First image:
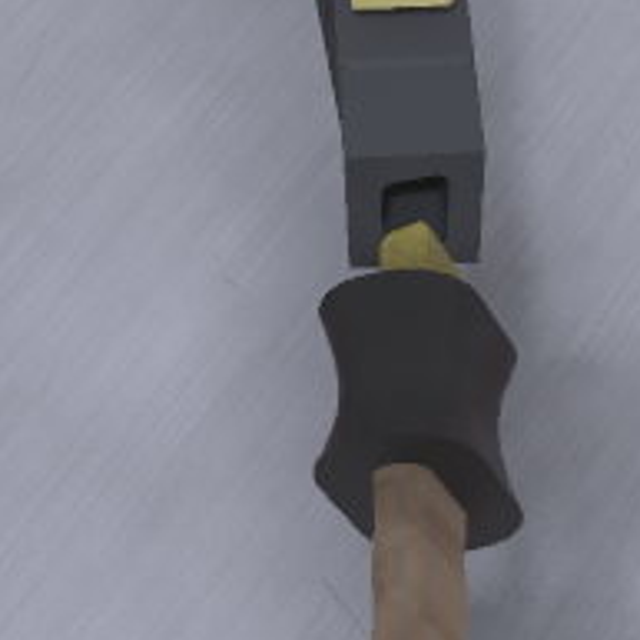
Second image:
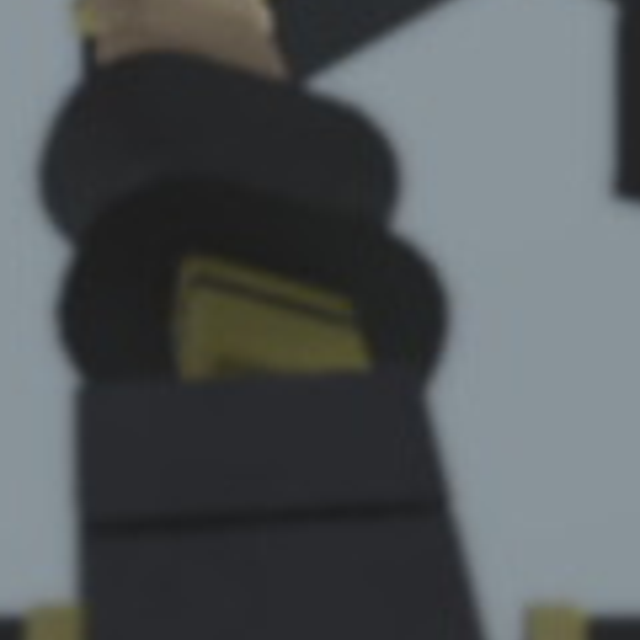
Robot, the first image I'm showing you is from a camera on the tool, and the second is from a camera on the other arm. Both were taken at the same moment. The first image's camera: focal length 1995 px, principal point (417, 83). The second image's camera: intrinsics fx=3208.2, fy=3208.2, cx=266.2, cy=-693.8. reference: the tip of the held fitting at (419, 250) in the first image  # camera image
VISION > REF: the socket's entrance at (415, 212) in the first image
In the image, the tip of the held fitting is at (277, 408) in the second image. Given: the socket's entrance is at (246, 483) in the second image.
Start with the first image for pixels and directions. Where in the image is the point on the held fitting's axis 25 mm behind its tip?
(420, 587)
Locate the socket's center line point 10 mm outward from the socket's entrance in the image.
(425, 329)
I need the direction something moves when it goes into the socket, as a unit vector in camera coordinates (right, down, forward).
[-0.07, -0.76, 0.64]
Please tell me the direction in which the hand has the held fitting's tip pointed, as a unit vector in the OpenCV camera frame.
[0.00, -0.78, 0.62]
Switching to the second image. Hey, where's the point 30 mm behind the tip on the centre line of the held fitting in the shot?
(193, 72)
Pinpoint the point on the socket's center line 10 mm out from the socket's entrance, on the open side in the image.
(223, 330)
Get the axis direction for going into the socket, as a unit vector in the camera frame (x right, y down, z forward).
[0.10, 0.29, -0.95]
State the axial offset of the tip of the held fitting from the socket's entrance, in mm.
5 mm
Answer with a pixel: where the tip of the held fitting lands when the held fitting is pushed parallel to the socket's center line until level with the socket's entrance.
(289, 480)
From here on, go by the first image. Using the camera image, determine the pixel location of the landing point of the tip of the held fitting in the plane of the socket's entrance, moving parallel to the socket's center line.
(415, 198)
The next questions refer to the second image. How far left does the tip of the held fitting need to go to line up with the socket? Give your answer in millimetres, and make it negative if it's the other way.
+2
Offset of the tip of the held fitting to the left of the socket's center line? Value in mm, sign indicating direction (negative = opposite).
-2
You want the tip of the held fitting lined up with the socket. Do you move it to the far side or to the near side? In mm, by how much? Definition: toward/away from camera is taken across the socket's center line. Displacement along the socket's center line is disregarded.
0 mm
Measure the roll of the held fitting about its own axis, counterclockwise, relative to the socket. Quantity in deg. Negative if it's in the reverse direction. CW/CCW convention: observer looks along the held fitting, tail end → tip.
+22
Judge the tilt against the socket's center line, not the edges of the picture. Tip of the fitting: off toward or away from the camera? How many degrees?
Toward, 4°
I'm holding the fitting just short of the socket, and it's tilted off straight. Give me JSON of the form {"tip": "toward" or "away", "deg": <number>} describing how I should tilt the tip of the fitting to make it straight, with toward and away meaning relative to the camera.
{"tip": "away", "deg": 4}
